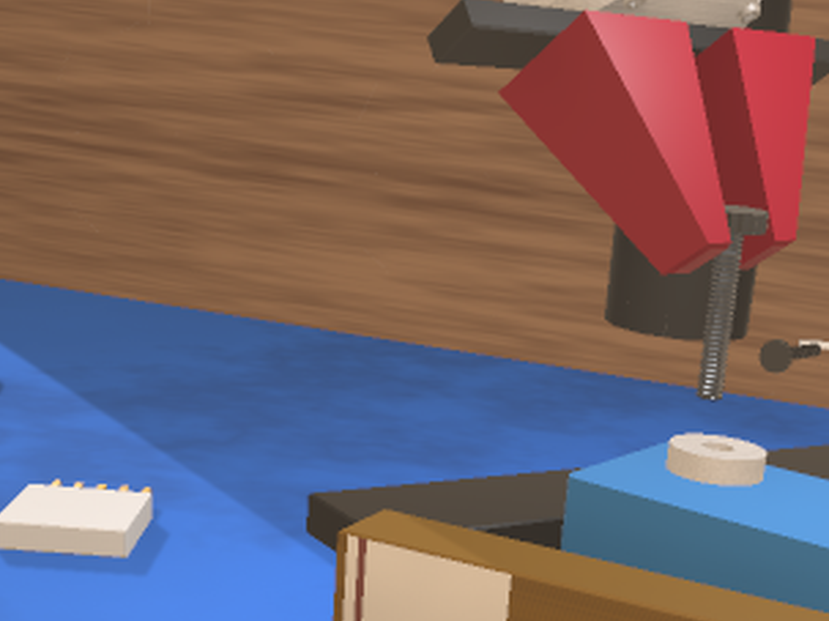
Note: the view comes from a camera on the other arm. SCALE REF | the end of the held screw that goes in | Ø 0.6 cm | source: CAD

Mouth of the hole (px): (718, 446)
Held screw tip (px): (709, 397)
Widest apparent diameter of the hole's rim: 32 px
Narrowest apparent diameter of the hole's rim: 7 px
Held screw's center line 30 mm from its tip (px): (727, 256)
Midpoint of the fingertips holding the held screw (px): (730, 259)
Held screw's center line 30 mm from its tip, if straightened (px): (730, 255)
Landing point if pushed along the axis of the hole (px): (703, 435)
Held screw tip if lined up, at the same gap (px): (724, 407)
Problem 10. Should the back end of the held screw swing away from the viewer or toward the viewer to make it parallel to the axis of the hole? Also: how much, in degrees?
Away, 2.6°
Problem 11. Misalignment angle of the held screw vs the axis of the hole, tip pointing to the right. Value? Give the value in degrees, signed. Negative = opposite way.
+0.9
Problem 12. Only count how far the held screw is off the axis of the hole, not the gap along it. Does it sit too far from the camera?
Yes.
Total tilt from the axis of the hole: 2.7°
